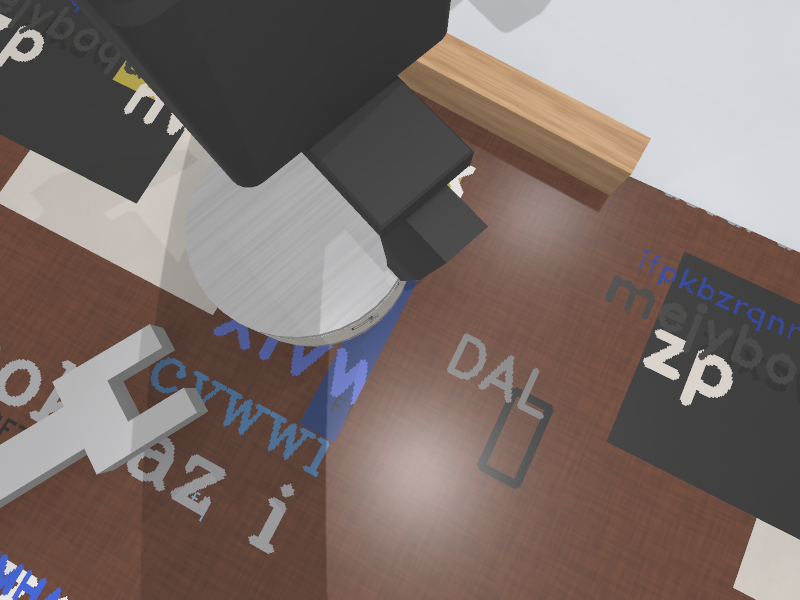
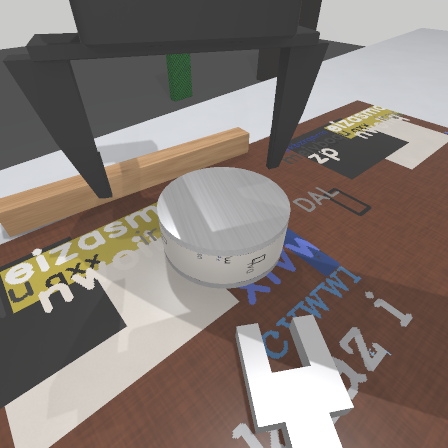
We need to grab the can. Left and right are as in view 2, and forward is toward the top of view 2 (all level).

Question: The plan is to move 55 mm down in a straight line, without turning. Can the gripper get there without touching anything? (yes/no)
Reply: no
